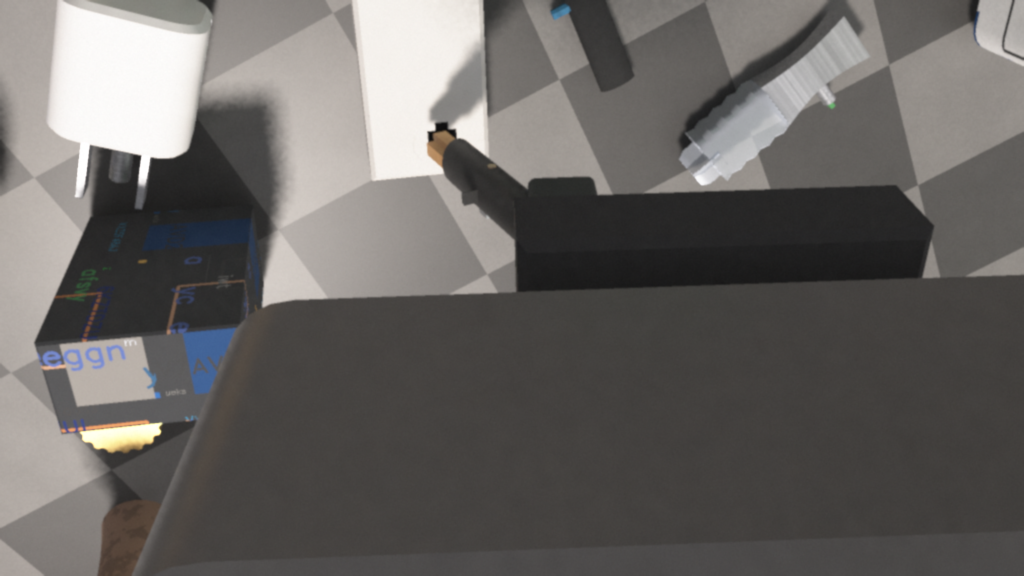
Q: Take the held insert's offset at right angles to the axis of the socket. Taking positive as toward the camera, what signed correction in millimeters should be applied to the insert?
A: -1 mm
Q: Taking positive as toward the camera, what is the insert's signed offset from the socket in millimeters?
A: +1 mm
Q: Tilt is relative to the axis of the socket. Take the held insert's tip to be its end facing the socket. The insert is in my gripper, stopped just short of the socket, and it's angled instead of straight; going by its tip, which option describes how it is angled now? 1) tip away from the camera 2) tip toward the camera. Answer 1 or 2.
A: 2
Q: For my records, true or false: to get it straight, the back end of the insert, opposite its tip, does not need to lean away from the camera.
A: True
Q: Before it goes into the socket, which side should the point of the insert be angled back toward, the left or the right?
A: It should be angled back toward the right.
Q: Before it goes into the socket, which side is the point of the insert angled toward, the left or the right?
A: It's angled toward the left.
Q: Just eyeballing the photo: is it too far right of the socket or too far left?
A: It's too far left.
